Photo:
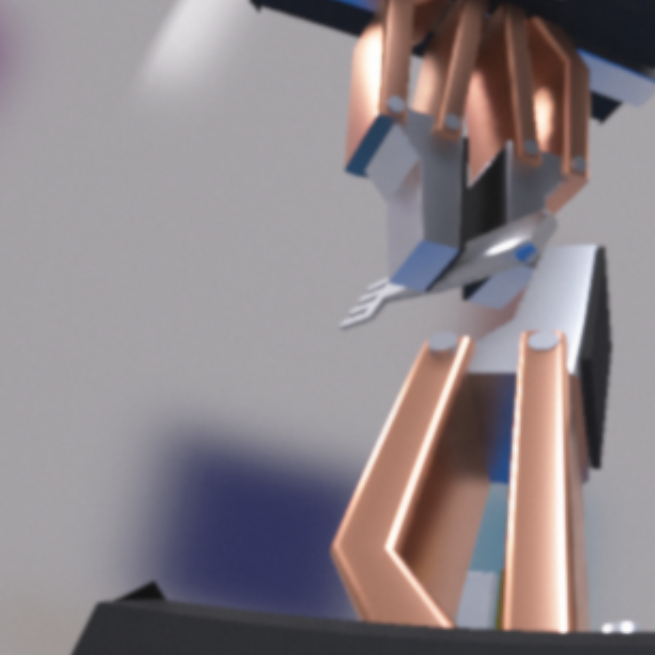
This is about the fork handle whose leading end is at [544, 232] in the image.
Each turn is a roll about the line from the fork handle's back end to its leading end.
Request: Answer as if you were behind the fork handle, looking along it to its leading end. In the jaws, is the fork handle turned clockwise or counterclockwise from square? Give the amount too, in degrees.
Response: counterclockwise, 28°
